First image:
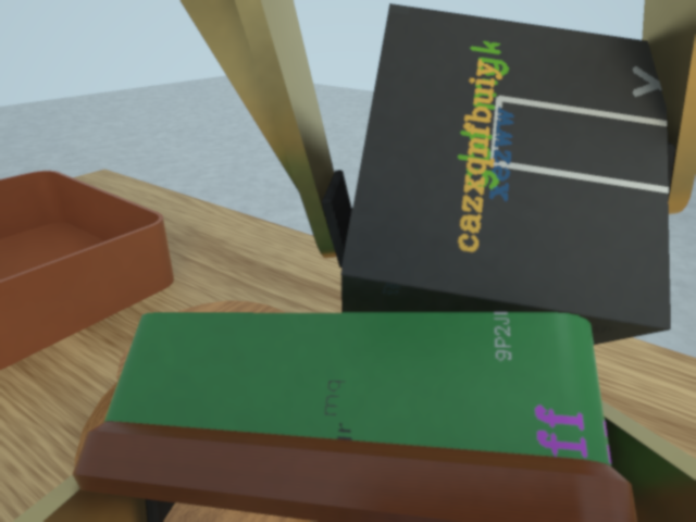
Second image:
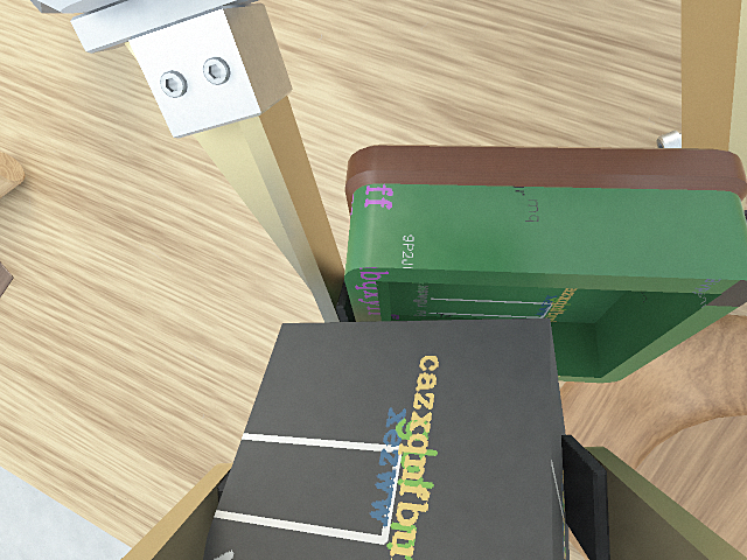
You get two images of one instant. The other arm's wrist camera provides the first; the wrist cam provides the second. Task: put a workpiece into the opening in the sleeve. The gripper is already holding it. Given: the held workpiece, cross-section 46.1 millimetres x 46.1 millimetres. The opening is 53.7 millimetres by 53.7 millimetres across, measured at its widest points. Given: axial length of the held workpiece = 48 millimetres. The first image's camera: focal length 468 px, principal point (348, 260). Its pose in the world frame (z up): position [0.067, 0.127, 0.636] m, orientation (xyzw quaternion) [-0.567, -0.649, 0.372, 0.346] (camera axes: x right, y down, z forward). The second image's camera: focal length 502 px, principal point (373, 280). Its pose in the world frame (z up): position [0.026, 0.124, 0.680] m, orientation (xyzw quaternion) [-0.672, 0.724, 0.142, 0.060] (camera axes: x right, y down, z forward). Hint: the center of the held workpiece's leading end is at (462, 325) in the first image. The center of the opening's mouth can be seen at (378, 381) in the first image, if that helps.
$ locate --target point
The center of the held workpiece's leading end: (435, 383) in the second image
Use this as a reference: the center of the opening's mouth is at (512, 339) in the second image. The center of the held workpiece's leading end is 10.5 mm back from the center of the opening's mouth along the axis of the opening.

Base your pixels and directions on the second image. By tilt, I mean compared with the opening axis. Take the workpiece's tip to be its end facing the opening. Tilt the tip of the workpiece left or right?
Left
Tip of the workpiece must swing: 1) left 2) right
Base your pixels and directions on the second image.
1
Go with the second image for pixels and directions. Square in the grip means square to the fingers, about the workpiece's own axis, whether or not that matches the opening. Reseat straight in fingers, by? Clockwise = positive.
+15°
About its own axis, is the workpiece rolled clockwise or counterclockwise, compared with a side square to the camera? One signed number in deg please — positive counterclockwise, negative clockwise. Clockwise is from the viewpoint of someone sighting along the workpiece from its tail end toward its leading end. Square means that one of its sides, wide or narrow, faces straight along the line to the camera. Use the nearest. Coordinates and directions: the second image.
17
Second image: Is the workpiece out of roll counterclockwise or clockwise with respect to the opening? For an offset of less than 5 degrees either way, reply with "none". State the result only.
counterclockwise
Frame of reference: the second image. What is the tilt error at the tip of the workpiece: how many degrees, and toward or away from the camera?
12° away from the camera
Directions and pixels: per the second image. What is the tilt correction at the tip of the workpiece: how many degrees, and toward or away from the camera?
12° toward the camera
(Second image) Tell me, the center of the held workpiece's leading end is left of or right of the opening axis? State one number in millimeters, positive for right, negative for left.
-15.3
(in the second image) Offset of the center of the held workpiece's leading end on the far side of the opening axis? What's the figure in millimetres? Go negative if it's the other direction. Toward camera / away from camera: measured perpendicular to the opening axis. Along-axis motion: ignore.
-3.8
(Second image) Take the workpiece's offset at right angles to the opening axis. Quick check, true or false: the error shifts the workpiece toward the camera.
True
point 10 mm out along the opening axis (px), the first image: (382, 331)
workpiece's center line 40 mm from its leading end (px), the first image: (482, 138)
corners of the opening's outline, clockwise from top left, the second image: (375, 281), (722, 294), (601, 378), (388, 366)
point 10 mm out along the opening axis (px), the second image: (514, 387)
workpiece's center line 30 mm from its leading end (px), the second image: (413, 551)
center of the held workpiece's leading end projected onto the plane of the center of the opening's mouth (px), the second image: (436, 333)
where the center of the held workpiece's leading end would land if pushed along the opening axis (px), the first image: (463, 381)
